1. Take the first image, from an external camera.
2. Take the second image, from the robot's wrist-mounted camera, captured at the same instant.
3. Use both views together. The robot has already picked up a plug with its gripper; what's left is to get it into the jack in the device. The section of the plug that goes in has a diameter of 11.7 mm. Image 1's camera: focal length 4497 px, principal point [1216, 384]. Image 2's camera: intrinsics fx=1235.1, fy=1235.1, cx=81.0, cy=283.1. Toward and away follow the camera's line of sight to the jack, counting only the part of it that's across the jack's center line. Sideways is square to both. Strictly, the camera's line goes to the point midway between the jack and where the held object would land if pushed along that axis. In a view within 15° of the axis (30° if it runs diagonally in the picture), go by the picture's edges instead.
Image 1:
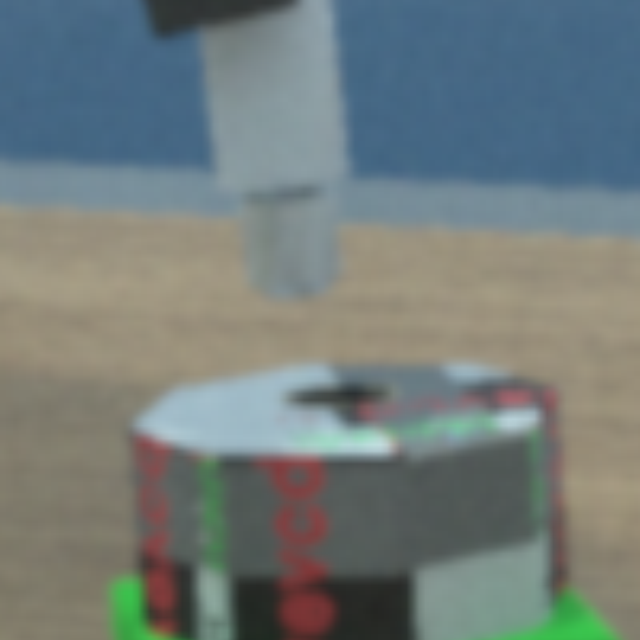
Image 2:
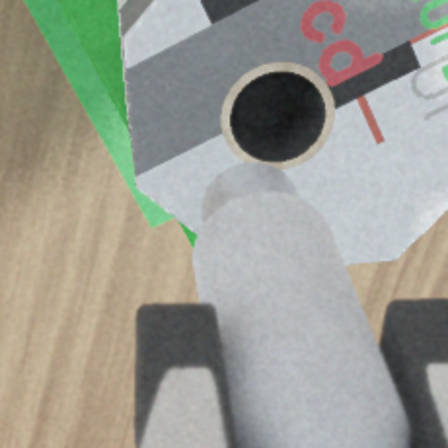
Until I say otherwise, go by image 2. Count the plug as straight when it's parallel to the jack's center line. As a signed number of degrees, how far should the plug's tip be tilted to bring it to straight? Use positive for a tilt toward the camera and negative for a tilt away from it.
-3°

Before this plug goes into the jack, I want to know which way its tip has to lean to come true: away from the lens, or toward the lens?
Away from the lens

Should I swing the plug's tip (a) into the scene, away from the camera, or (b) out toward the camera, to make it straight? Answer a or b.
a

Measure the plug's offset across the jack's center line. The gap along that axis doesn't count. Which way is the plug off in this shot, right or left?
It's off to the left.

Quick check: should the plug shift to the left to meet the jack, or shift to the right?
It should shift to the right.

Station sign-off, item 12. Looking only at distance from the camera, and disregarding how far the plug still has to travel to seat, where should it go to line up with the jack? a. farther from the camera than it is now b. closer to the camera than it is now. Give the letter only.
b
